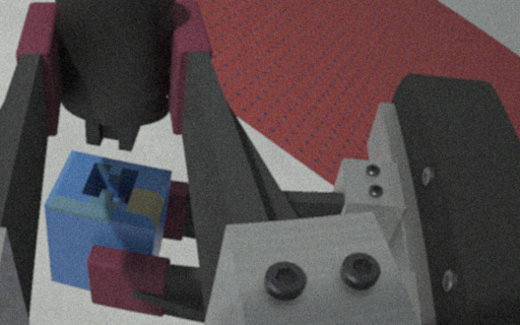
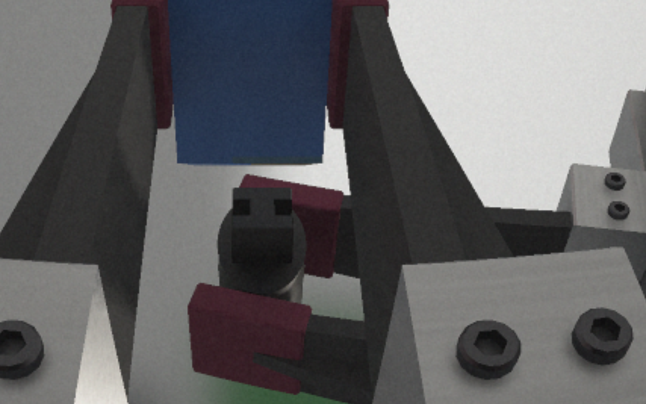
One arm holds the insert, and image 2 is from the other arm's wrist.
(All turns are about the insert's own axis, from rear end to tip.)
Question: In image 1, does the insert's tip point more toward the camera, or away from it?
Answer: Away

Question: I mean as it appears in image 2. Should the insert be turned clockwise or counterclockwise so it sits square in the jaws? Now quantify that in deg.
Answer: Clockwise, 15°

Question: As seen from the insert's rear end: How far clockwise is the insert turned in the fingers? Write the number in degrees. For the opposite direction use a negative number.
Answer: +15
